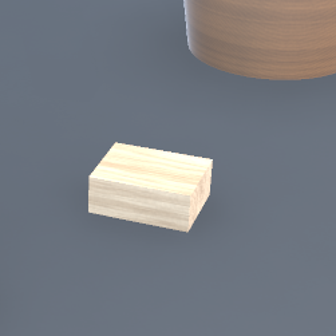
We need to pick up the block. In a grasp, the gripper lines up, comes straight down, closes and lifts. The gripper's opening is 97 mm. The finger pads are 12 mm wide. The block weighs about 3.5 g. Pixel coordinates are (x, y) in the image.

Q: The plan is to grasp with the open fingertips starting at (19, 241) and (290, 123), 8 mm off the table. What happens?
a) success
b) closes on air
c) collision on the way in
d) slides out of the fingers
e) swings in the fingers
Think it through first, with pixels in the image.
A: Way in: clear.
The fingers overlap it by 3 mm from their tips.
Width at the pads: 25 mm
Once gripped, the pads press on it head-on.
Weight: about 3.5 g
Center of mass: (150, 185), 3 mm horizontally from the middle of where it's gripped
The pads can hold that.
Answer: a
